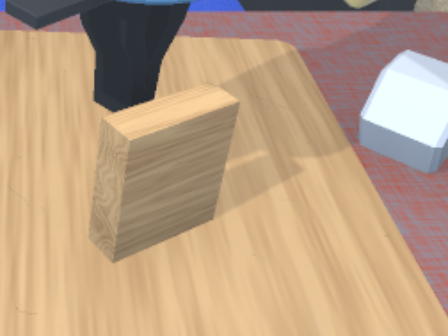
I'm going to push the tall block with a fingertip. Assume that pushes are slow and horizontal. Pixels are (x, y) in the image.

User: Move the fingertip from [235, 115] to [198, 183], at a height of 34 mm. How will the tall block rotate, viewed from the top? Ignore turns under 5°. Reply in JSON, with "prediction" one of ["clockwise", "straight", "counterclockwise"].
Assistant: {"prediction": "clockwise"}
